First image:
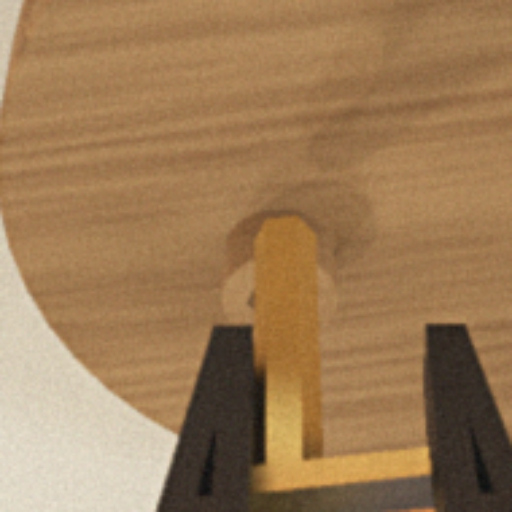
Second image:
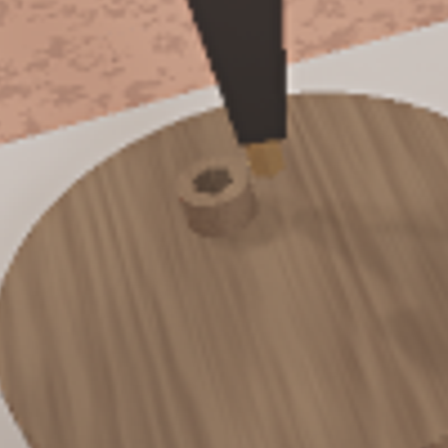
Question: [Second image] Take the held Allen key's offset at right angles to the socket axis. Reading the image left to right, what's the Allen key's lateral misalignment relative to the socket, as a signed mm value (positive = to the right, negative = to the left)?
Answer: +9.3 mm
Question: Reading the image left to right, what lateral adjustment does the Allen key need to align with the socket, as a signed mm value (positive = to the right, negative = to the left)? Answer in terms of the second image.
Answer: -9.3 mm
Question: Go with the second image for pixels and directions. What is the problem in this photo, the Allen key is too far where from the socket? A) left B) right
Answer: B
